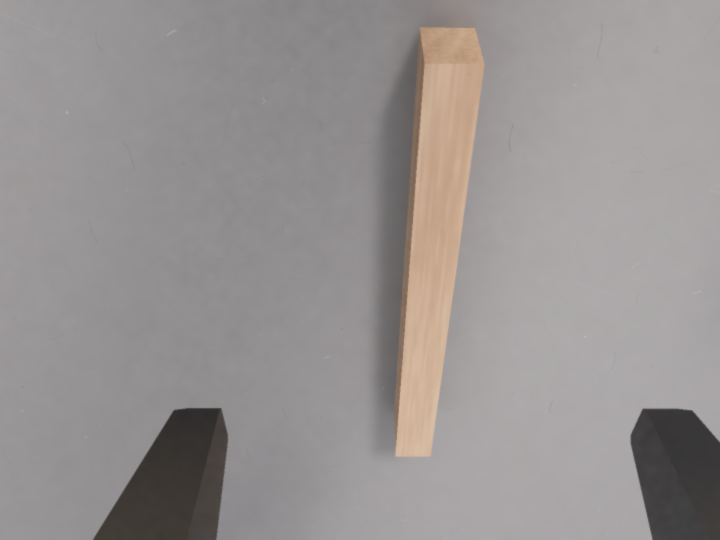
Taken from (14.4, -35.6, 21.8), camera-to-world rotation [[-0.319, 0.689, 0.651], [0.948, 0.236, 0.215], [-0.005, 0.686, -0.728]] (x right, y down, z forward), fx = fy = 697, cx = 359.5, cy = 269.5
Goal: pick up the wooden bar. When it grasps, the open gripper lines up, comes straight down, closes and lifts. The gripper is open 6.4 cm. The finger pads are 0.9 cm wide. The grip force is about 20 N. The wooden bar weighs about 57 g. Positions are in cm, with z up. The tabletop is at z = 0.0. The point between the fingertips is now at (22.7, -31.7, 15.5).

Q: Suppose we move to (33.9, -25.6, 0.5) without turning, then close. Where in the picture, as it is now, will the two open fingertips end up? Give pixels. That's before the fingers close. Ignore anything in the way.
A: (363, 296) and (510, 296)

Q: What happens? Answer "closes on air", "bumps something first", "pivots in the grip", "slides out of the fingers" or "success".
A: success
